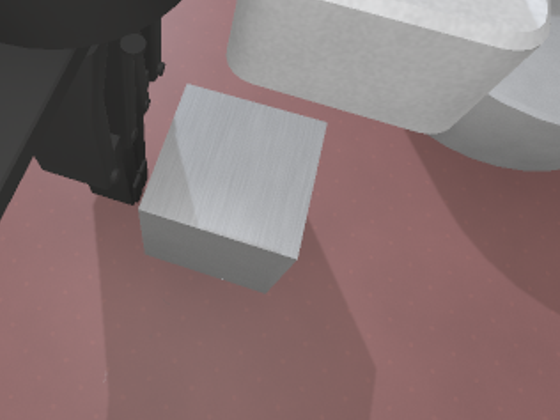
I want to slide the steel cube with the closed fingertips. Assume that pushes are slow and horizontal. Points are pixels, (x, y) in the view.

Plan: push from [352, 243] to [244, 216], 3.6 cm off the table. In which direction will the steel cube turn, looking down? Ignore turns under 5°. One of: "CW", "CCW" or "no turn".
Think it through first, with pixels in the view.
In the view, it goes mostly left.
The center of mass is at [228, 194]. Projected to the push's height, it's at [231, 182].
The push's line passes below the center of mass.
Pushing left, below the center of mass, turns it clockwise.
Answer: CW
